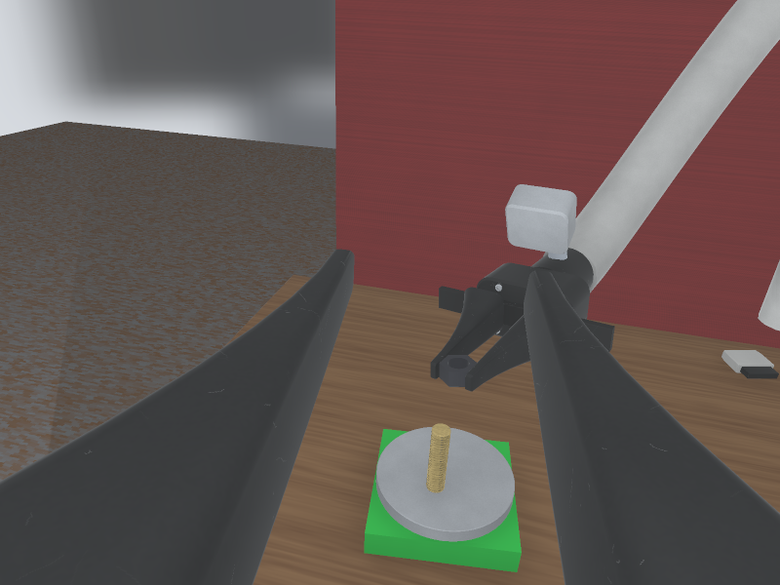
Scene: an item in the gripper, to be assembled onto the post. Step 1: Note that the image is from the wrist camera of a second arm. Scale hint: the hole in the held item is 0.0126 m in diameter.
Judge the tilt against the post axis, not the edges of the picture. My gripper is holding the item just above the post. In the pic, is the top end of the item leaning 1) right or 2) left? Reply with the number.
2
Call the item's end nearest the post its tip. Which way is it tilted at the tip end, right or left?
right
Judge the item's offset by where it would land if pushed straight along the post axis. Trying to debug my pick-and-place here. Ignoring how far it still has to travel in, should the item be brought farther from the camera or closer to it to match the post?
Closer
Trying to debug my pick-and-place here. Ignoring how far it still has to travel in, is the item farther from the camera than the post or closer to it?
Farther
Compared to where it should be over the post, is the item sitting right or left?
right
